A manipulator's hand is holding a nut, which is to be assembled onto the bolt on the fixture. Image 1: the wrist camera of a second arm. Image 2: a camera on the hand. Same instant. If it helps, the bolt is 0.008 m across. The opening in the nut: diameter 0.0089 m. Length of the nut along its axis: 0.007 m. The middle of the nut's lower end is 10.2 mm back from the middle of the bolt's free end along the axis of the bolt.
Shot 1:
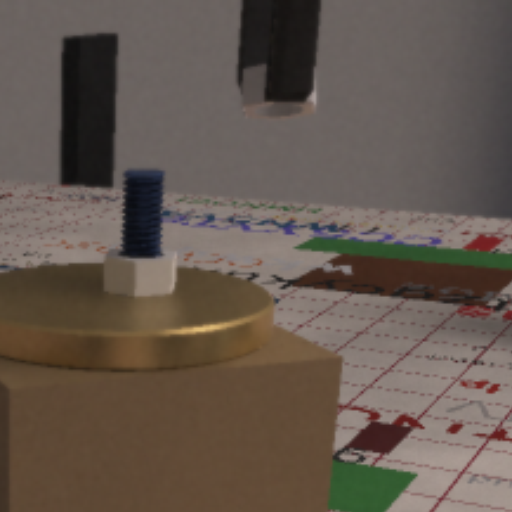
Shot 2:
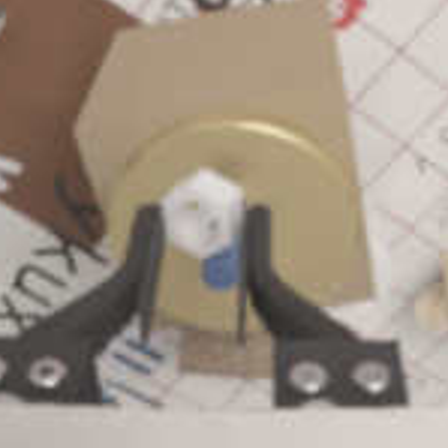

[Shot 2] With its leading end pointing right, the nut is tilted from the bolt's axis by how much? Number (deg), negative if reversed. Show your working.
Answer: Leading end at [211, 204]
10 mm back along its center line: [188, 231]
If it were straight, that would be at [208, 236]
The difference has a component of 19.6 px left
At about 5.81 px/mm, that's 19.6 / 5.81 = 3.4 mm
Its back end leans asin(3.4 / 10) = 20° that way, so its leading end points right
=> 20
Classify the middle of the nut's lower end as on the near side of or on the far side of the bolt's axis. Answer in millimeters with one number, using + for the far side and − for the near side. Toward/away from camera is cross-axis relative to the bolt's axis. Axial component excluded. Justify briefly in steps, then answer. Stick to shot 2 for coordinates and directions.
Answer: Shot 2: leading end at [211, 204], bolt at [219, 277]
Shot 1: leading end at [278, 110], bolt at [144, 171]
Let g be the gap along the axis, d the offset away from shot 2's camera, and s the offset to the right in shot 2
s ≈ -2.9 mm
In shot 2 it looks -13.0 mm out along the axis: 0.62 g + 0.78 d + 0.01 s = -13.0
In shot 1 it looks 10.9 mm out along the axis: 0.99 g - 0.02 d - 0.13 s = 10.9
Solving: g = 10.1 mm, d = -24.7 mm
=> -24.7
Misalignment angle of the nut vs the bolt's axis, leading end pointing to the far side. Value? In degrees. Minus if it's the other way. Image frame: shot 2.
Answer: 1
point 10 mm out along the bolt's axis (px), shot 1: [146, 114]
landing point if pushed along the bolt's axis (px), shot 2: [214, 175]
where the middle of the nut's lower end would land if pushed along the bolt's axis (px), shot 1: [274, 168]
